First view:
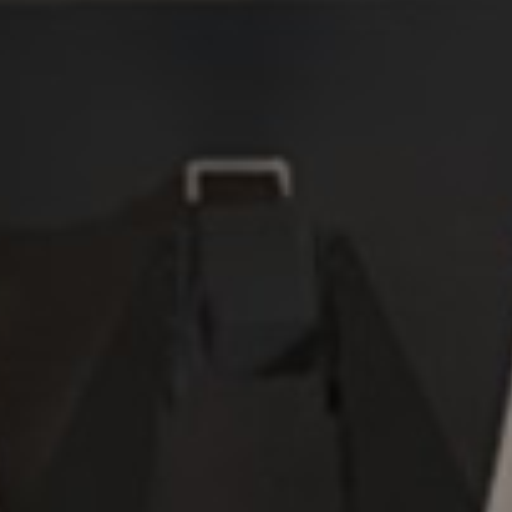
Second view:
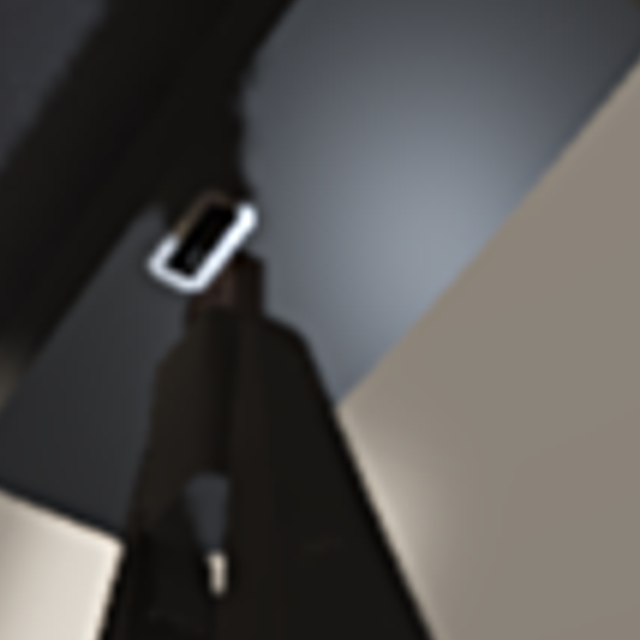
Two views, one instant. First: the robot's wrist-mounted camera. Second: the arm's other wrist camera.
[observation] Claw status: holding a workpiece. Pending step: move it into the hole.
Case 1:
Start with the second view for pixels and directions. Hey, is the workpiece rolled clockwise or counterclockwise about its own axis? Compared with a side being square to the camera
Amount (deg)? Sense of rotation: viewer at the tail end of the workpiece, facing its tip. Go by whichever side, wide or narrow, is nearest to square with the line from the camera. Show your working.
Across its tip, its midline runs from (209, 275) to (241, 291)
Square to the camera, that would run from (206, 281) to (244, 284)
So it's rolled about 28° clockwise
Answer: 28° clockwise
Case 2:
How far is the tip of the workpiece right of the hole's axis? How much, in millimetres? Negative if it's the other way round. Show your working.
Tip at (225, 283), hole at (201, 241)
Gap along the axis ≈ 6.1 mm
Pushed straight in, it lands at (226, 252)
Its miss has a component of 25.1 px right
Scale that way ≈ 8.2 px/mm
Offset = 25.1 / 8.2 = 3.1 mm
Answer: 3.1
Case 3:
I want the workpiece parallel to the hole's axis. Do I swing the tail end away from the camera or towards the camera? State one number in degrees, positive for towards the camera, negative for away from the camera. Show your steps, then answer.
Tip at (225, 283)
30 mm back along its center line: (213, 475)
If it were straight, that would be at (221, 465)
The difference has a component of 10.4 px away from the camera
At about 6.64 px/mm, that's 10.4 / 6.64 = 1.6 mm
Its tail end leans asin(1.6 / 30) = 3° that way, so its tip points towards the camera
Answer: 3
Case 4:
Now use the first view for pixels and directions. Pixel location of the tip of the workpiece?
(237, 185)
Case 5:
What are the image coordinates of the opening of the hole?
(237, 181)
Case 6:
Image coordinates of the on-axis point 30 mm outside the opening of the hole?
(245, 310)
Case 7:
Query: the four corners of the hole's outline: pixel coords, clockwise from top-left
(194, 168), (280, 166), (280, 194), (195, 196)
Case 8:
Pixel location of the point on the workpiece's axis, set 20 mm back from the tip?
(251, 269)
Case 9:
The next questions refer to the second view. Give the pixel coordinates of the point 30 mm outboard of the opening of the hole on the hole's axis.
(193, 412)
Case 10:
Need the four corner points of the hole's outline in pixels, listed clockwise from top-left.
(210, 197), (246, 215), (192, 283), (158, 266)
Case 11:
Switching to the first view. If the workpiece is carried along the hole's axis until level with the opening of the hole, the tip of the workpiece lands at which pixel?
(236, 162)
